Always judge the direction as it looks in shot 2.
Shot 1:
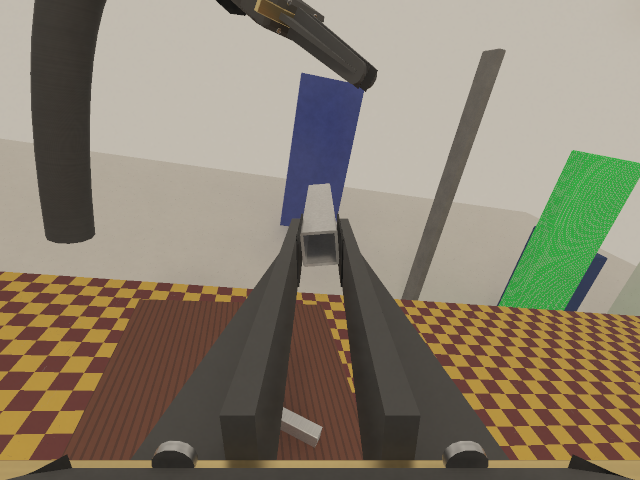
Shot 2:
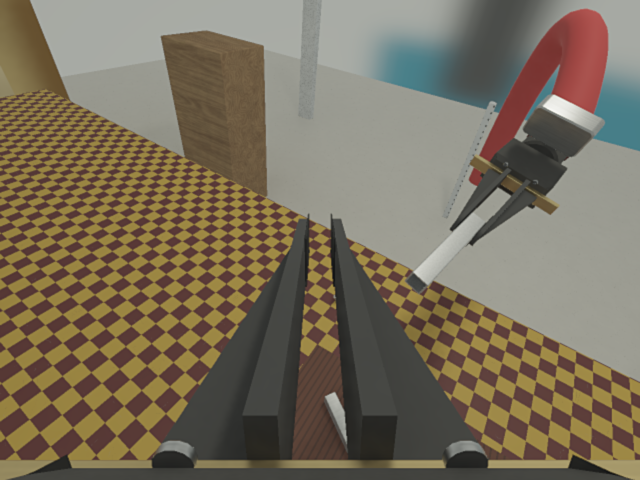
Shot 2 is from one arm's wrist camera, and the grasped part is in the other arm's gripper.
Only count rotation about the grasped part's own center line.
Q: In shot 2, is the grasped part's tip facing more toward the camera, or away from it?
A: Toward

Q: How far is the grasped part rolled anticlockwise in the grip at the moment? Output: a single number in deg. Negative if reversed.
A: -5
